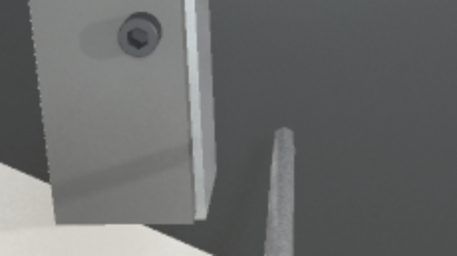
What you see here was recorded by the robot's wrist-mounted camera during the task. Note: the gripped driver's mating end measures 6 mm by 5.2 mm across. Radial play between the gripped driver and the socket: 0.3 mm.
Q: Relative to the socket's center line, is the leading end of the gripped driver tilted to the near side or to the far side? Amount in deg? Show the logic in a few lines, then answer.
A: If it were straight, the gripped driver would be seen about 21° from end-on
It's seen about 21° from end-on
Its tail end leans 21 - 21 = 0°
So: 0°
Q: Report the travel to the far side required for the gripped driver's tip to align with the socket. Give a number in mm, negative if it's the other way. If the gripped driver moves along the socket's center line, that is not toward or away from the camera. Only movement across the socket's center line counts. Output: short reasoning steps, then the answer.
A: Leading end at [284, 135], socket at [137, 38]
Gap along the axis ≈ 2.5 mm
Pushed straight in, it lands at [284, 132]
Its miss has a component of 48.2 px to the far side
Scale that way ≈ 3.34 px/mm
Offset = 48.2 / 3.34 = 14.4 mm
So: -14.4
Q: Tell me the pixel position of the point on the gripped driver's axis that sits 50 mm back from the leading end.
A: [280, 212]
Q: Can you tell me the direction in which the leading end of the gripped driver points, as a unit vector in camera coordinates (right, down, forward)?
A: [0.00, -0.36, 0.93]
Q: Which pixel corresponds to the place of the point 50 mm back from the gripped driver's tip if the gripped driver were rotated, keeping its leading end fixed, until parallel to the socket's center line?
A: [280, 212]
